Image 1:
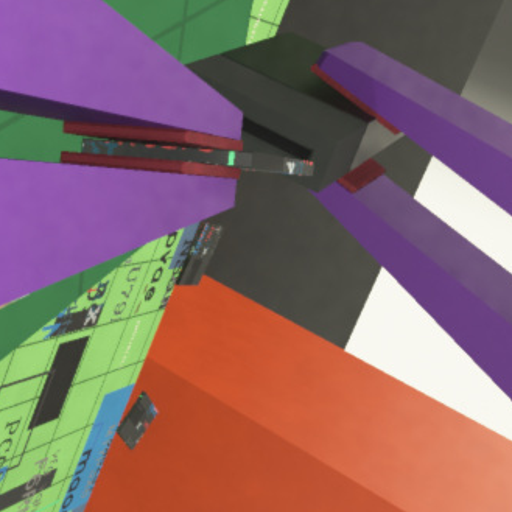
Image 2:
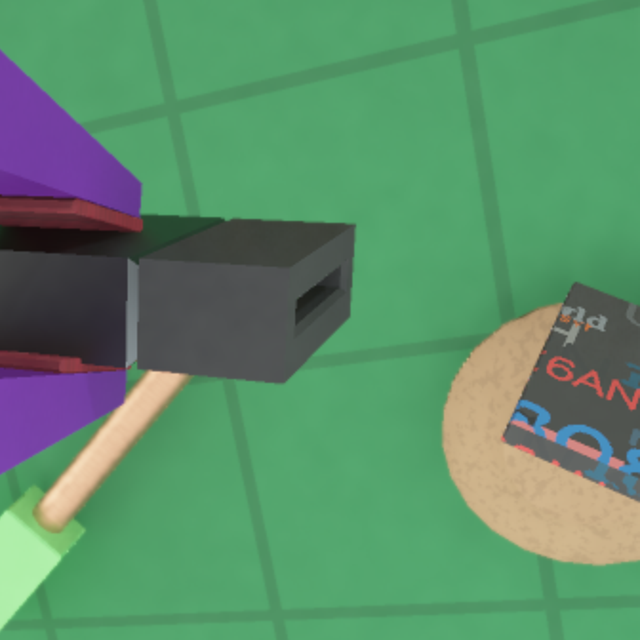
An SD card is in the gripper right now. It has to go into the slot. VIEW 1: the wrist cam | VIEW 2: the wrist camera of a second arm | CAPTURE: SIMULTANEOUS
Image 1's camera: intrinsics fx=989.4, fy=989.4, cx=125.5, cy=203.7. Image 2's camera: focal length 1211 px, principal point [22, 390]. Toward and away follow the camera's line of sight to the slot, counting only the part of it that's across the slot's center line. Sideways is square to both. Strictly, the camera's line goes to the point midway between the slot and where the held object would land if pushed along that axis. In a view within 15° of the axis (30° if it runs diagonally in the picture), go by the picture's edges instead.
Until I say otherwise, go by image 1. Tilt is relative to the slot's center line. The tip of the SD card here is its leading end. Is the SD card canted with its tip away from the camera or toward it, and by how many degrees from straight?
Tip away from the camera, 16°

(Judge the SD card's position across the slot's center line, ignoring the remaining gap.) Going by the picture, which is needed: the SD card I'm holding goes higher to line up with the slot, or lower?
higher

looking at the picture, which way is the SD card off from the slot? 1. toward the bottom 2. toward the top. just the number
1

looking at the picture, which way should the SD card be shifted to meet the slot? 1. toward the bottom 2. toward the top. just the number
2

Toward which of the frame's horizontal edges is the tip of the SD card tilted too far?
Toward the bottom edge

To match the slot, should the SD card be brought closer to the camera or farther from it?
Farther

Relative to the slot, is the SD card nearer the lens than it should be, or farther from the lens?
Nearer

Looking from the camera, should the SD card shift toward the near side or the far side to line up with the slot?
Far side

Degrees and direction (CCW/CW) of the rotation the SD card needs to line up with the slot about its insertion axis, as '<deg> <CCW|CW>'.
21 CW
